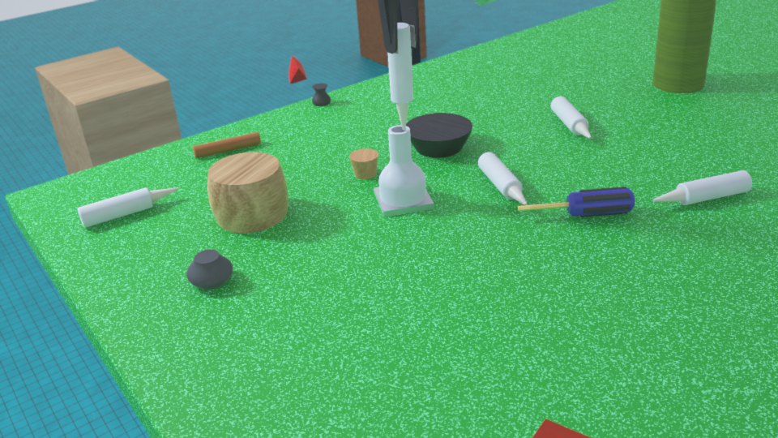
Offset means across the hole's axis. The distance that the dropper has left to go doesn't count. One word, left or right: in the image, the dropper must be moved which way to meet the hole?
left
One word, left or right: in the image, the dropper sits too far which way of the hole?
right
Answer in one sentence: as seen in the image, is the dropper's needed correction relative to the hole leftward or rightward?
Its needed correction is leftward.
